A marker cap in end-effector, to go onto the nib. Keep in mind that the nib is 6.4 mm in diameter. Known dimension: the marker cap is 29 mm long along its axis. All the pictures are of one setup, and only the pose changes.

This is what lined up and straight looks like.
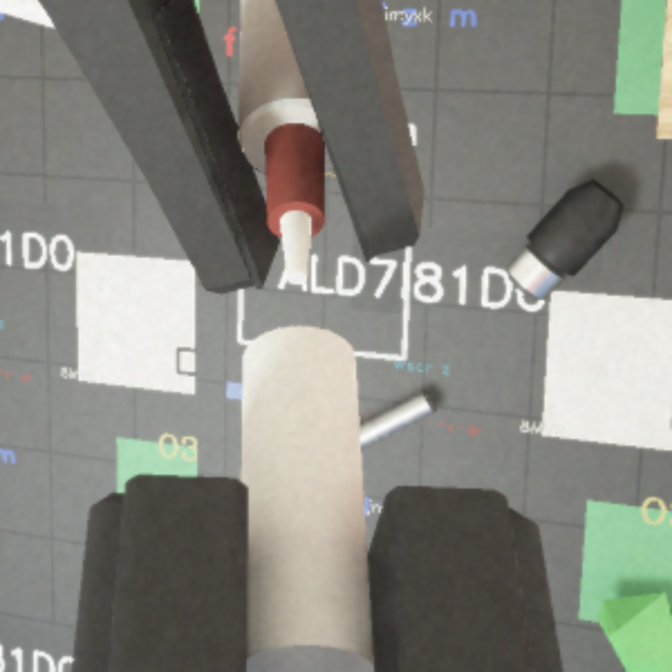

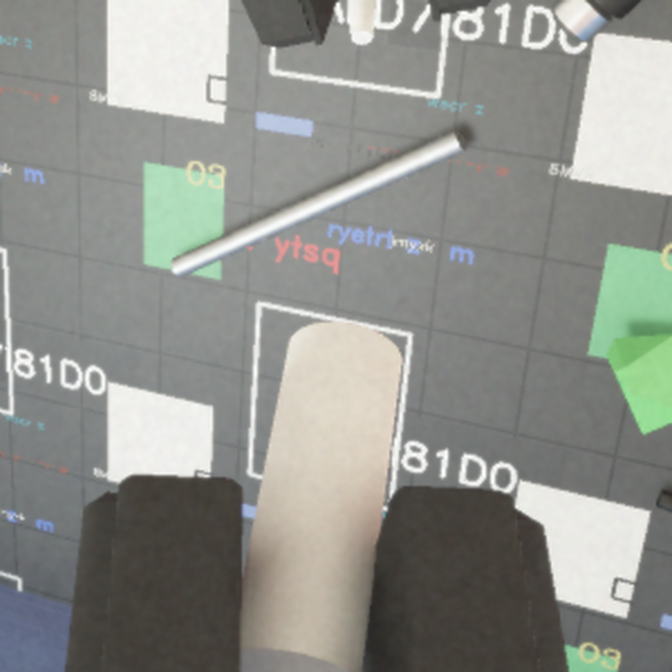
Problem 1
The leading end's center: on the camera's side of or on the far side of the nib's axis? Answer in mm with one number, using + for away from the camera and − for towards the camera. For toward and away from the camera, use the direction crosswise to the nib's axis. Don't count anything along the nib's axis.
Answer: 11.7
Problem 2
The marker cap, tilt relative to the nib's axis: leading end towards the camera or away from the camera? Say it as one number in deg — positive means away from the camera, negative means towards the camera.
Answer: 9
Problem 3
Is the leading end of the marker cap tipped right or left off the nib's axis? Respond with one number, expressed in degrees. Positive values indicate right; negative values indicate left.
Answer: 7
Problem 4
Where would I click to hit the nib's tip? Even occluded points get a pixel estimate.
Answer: (361, 37)
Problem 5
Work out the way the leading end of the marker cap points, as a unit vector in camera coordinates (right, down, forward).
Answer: [0.19, -0.78, 0.59]
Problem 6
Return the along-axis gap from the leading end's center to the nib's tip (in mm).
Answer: 26.1

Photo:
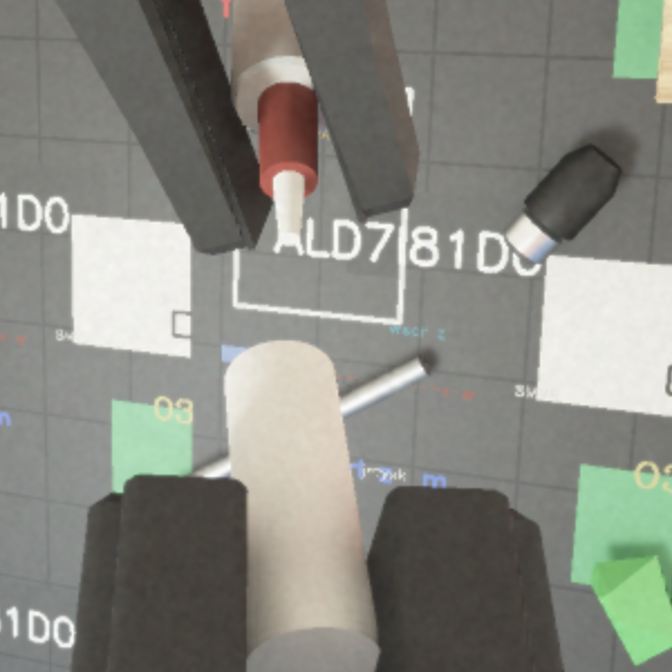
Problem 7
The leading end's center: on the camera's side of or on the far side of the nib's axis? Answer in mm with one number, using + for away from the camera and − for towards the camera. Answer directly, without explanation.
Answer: 5.8
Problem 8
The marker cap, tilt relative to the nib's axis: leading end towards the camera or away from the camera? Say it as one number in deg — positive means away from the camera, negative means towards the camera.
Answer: 9
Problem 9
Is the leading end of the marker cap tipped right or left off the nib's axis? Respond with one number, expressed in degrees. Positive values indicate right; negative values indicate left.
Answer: -5
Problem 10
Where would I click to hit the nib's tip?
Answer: (289, 239)
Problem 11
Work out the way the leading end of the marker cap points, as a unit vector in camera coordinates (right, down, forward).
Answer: [-0.06, -0.65, 0.76]
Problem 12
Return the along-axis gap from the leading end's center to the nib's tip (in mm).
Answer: 11.7

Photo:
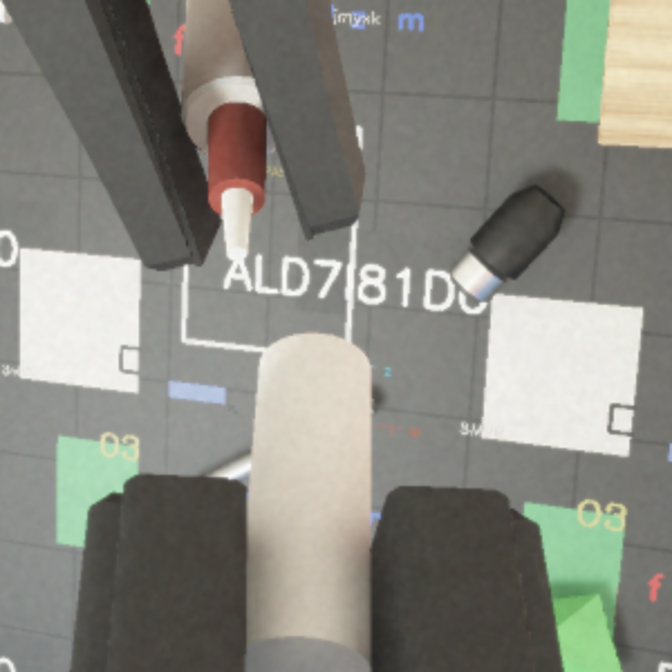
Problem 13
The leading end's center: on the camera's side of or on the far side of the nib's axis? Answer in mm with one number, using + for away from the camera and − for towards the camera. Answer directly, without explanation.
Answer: 3.1
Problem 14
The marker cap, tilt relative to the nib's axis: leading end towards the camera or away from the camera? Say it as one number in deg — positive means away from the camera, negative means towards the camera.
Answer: 4
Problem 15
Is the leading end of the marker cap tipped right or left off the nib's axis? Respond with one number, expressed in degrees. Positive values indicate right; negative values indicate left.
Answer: 4
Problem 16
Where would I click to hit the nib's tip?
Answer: (237, 254)
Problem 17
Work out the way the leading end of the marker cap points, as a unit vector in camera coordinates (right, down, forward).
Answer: [0.08, -0.70, 0.71]
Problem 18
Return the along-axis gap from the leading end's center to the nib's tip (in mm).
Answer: 11.3
